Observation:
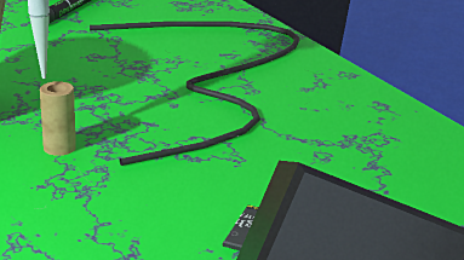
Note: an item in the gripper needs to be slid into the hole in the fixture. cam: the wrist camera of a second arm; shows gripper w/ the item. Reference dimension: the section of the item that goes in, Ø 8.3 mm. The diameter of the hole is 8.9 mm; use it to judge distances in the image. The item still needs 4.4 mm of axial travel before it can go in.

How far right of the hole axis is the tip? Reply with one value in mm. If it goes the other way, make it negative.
-5.3
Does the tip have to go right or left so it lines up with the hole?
Right
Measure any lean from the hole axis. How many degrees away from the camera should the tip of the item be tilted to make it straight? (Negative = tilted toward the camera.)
5°
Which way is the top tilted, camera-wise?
Away from the camera.
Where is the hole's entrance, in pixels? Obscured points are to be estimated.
(56, 88)
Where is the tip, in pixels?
(44, 77)
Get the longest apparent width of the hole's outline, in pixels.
20 px
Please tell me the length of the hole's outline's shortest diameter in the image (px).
8 px
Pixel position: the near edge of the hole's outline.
(57, 92)
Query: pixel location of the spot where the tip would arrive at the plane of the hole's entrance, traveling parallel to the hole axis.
(44, 87)
